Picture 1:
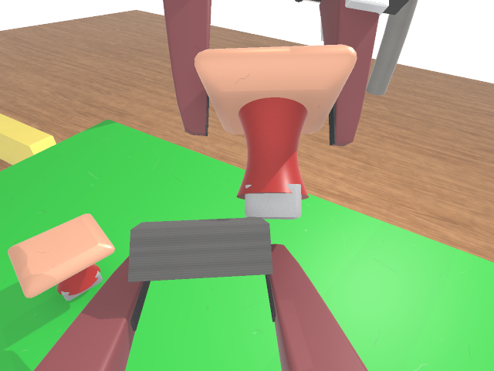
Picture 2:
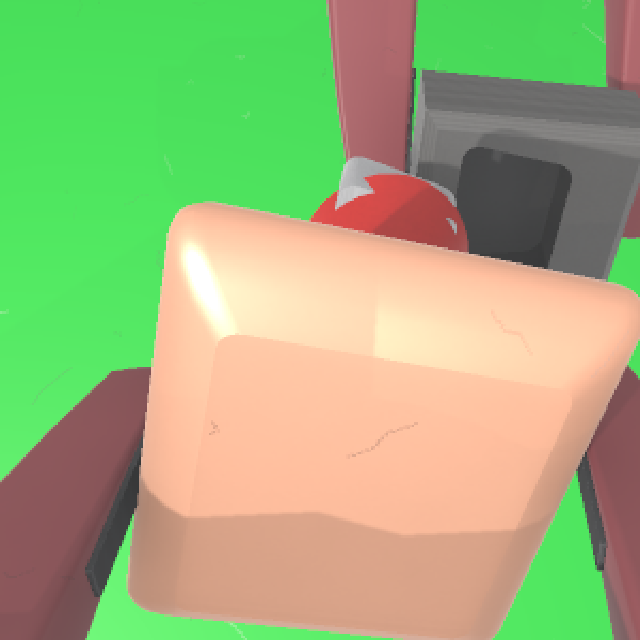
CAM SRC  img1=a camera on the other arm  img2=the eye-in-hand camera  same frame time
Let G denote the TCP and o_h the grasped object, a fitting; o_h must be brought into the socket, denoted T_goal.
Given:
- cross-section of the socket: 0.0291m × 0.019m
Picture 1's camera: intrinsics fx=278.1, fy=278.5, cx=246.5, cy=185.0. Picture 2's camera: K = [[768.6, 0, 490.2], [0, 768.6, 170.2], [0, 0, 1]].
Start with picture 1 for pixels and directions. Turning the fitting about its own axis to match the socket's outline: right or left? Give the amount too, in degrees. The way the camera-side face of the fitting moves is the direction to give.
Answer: 7° right
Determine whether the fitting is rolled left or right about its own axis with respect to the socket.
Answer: Left
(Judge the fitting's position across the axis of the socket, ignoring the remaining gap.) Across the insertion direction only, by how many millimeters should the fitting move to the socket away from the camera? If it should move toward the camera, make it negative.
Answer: -4.2 mm
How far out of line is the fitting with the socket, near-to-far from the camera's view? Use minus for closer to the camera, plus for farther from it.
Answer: +4.2 mm
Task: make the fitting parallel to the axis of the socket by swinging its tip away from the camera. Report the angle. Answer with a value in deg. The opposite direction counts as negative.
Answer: -5
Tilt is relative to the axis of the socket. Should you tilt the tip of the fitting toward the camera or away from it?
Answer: toward
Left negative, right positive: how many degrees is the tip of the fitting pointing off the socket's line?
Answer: -4°
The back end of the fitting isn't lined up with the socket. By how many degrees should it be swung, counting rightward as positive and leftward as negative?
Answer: -4°
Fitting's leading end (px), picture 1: (272, 218)
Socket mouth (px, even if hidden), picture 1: (216, 225)
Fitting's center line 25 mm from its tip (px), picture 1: (272, 152)
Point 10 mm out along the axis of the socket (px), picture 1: (215, 196)
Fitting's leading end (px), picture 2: (386, 236)
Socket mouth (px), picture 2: (506, 221)
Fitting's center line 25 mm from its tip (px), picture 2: (376, 335)
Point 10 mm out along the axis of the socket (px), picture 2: (514, 259)
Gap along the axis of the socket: 1.9 mm
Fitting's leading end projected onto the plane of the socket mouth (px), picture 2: (385, 229)
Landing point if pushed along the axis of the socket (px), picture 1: (272, 223)
